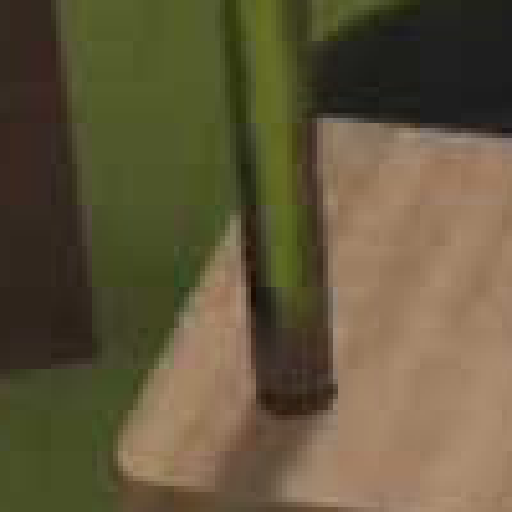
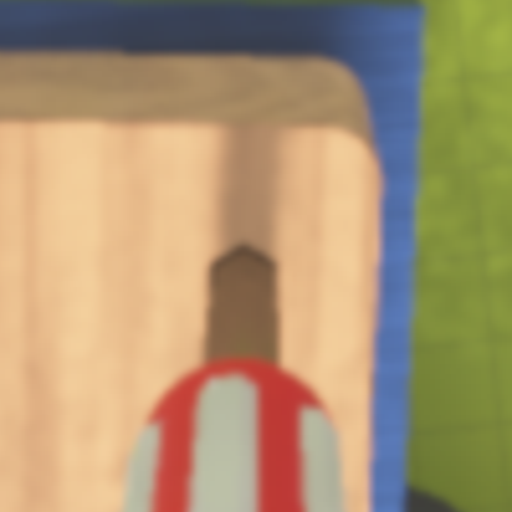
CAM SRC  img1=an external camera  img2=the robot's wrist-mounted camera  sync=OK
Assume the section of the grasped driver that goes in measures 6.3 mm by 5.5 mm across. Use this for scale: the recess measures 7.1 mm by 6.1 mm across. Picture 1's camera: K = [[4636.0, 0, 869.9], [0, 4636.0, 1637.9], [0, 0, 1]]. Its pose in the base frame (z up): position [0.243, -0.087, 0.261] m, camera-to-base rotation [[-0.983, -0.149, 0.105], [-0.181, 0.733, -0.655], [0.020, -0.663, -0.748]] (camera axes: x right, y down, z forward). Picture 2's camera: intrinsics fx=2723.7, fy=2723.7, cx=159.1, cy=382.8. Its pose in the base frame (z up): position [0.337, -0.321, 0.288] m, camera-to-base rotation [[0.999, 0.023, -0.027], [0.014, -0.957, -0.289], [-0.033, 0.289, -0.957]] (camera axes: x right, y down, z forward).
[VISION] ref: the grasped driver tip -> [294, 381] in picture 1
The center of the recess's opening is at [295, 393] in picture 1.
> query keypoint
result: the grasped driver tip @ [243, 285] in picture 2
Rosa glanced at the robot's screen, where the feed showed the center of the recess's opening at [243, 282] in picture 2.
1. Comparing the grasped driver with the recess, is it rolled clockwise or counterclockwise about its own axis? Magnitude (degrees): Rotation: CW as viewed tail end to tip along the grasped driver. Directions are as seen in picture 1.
0°

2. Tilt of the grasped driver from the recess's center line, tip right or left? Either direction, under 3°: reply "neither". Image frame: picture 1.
neither
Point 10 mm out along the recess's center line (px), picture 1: [285, 277]
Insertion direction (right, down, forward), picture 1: [-0.02, 0.66, 0.75]
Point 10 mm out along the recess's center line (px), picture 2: [243, 312]
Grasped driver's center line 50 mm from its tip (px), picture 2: [239, 470]
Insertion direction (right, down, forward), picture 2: [0.03, -0.29, 0.96]
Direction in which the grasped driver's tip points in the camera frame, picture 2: [0.04, -0.29, 0.96]
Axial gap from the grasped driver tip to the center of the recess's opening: 1.0 mm
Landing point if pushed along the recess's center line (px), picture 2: [243, 282]
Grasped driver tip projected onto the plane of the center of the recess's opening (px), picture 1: [295, 393]

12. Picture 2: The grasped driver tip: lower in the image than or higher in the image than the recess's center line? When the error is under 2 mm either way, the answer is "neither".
neither
